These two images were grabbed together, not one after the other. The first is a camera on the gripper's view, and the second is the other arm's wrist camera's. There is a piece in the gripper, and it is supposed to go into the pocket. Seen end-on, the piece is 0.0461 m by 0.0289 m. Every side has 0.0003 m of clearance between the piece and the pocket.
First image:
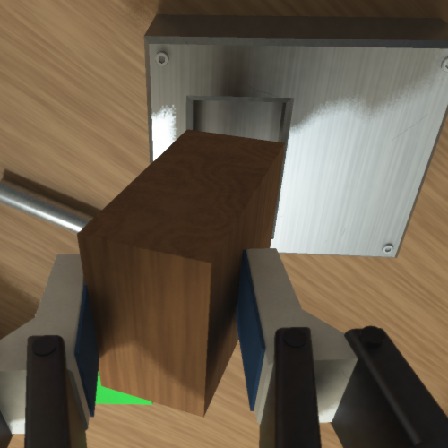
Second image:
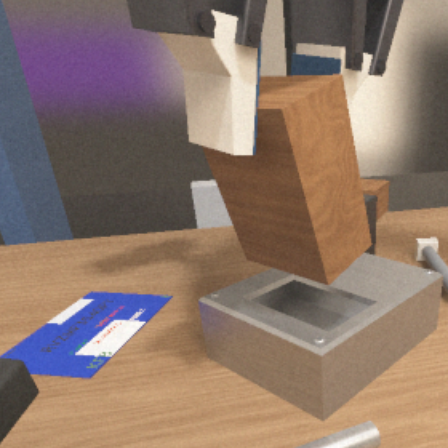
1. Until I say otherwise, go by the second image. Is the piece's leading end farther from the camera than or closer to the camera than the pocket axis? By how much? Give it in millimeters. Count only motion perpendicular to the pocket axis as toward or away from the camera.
1.8 mm closer

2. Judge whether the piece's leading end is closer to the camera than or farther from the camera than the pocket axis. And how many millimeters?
1.8 mm closer

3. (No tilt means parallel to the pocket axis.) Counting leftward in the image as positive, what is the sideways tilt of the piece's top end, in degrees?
12°

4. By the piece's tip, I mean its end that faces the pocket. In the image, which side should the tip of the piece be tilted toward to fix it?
Left

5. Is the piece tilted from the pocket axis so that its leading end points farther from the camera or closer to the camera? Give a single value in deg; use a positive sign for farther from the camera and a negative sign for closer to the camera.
12

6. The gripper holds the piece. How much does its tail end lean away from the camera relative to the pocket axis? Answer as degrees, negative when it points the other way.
-12
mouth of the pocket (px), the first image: [234, 174]
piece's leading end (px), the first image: [229, 209]
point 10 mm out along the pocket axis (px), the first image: [234, 187]
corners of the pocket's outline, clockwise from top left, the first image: [192, 102], [286, 104], [269, 234], [190, 231]
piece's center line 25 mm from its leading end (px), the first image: [203, 249]
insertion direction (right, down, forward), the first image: [0.08, -0.68, 0.73]
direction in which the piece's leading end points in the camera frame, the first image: [0.36, -0.62, 0.69]
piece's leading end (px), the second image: [307, 252]
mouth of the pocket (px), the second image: [309, 299]
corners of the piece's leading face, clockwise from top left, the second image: [246, 259], [290, 225], [371, 244], [328, 285]
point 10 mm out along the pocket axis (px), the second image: [308, 278]
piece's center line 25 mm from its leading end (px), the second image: [291, 198]
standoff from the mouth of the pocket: 22.7 mm
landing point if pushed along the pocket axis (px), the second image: [309, 301]
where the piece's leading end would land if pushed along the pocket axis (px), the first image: [230, 177]

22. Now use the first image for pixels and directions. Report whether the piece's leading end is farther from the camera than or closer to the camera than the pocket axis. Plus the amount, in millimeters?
1.2 mm farther
